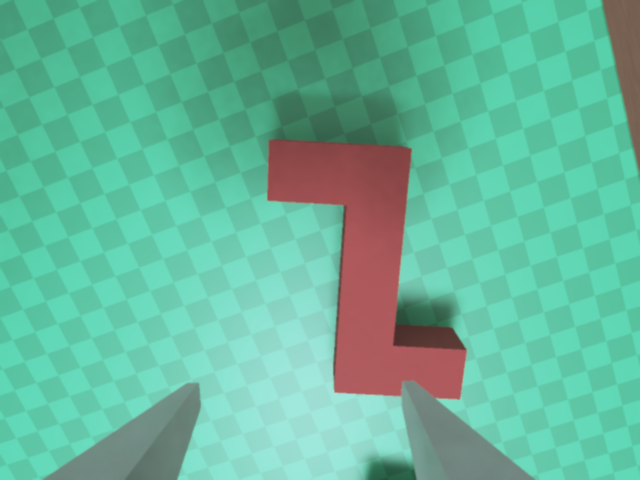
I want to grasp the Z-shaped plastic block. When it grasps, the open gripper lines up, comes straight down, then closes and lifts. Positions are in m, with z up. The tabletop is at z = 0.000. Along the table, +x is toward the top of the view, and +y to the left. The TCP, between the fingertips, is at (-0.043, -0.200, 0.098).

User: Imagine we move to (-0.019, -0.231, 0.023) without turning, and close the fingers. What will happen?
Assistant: It's held firmly, and lifts cleanly.

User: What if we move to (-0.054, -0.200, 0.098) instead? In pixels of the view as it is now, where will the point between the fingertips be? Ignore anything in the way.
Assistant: (300, 418)

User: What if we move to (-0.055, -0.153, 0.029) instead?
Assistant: (218, 340)

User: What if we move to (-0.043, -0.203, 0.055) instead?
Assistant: (312, 342)

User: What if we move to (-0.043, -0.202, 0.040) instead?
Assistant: (310, 329)

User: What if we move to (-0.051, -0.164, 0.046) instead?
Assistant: (233, 349)
